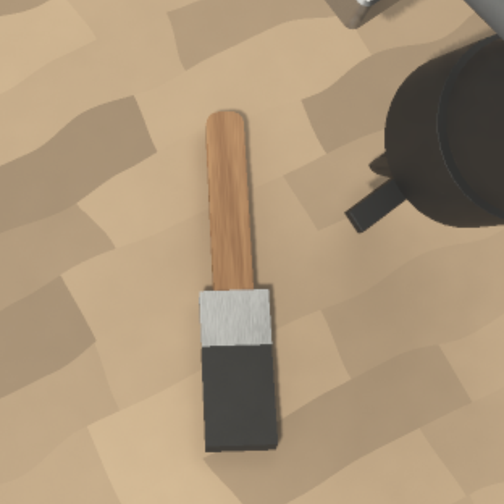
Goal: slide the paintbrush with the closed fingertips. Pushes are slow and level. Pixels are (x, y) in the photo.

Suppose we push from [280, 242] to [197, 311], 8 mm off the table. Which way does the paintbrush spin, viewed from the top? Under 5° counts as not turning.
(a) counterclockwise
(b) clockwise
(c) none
a
